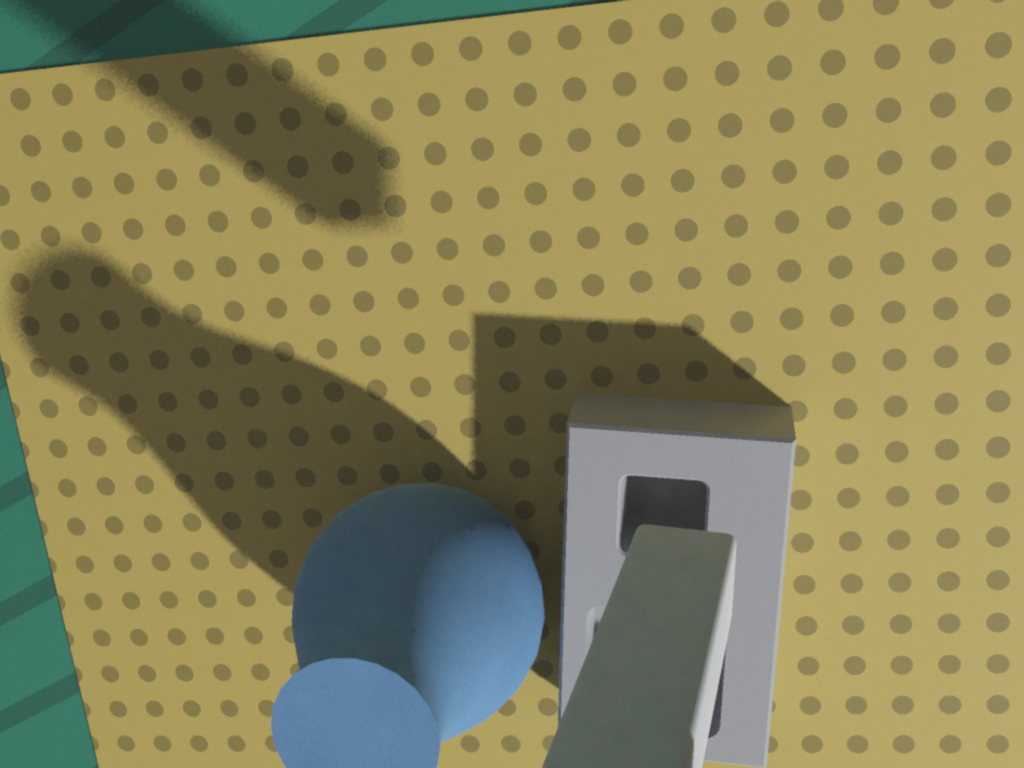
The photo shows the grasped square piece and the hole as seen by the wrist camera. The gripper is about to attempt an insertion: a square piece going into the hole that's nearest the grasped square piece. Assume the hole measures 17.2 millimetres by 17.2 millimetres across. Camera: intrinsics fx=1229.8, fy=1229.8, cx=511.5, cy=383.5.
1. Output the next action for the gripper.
Swing the square piece's back end 5° right, pivoting on its tip. Move the square piece 5 mm left and 9 mm to the far side. Then guide it straight in.
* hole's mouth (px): (662, 518)
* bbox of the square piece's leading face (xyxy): [632, 523, 737, 624]
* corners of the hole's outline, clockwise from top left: (621, 475), (707, 482), (702, 560), (618, 553)
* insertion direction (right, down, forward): [0.17, -0.30, 0.94]
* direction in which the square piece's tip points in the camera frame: [0.26, -0.31, 0.92]
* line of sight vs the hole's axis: 24°
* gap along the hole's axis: 42 mm
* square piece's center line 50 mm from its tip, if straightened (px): (668, 745)
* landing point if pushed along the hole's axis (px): (691, 481)
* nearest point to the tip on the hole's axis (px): (648, 616)
